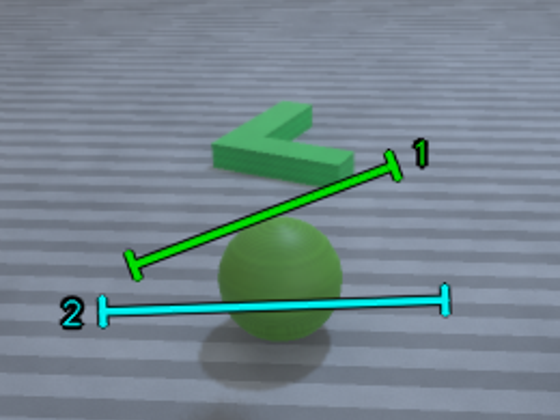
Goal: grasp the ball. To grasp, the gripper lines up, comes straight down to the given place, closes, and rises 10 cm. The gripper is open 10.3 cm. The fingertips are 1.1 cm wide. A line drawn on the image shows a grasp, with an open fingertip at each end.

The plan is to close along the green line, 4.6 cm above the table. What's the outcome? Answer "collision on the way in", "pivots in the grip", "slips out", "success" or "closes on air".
closes on air
